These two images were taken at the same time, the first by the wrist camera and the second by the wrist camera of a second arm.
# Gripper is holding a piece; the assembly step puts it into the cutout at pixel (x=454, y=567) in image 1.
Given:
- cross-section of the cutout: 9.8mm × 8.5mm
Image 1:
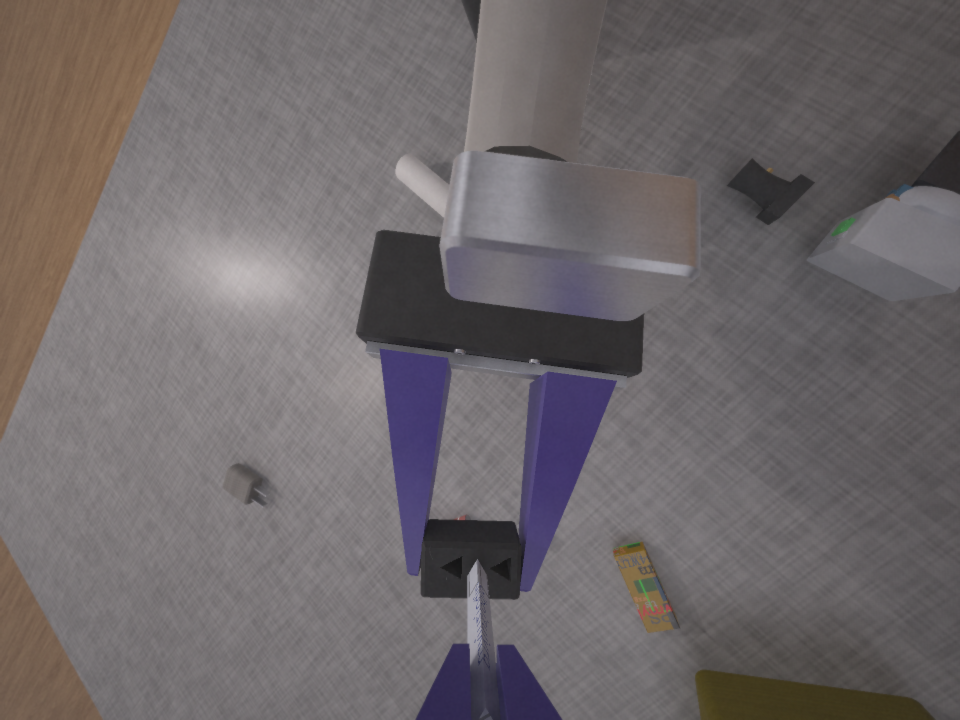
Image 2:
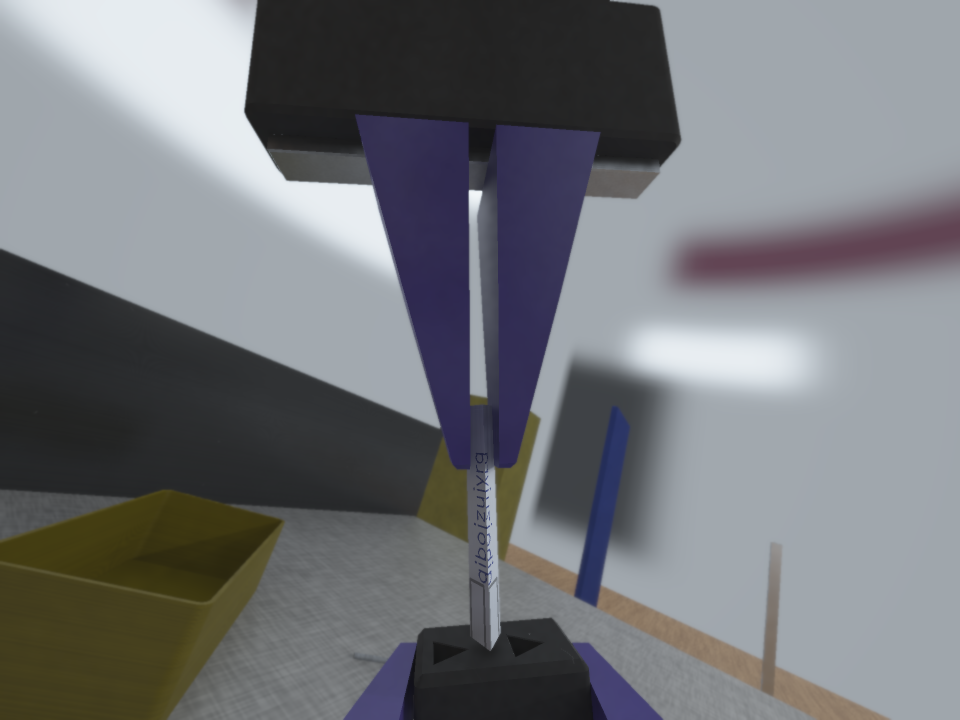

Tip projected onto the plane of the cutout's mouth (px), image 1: [477, 567]
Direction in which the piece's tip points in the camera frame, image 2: [0.02, 0.98, -0.19]
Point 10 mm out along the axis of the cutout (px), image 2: [519, 599]
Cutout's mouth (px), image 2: [522, 644]
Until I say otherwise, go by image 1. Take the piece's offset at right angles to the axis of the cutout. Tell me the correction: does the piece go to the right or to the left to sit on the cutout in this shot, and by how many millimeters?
To the left, 9 millimeters
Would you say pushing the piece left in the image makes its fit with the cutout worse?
No
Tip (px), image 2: [487, 639]
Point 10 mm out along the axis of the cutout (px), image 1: [453, 585]
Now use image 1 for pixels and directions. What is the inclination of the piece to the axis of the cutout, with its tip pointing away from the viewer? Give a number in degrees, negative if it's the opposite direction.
3
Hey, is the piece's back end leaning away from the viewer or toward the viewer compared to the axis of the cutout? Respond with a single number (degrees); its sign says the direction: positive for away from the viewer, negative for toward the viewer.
-3
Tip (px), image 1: [477, 570]
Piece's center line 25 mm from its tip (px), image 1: [479, 617]
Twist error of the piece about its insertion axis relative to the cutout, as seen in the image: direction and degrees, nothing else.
counterclockwise 32°
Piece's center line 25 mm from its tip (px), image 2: [484, 533]
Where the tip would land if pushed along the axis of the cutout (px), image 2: [487, 648]
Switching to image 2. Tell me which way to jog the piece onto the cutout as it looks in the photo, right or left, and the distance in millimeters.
Right, 9 millimeters
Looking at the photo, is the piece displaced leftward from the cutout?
Yes
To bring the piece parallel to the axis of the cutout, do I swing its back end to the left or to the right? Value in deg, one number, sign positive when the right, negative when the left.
0
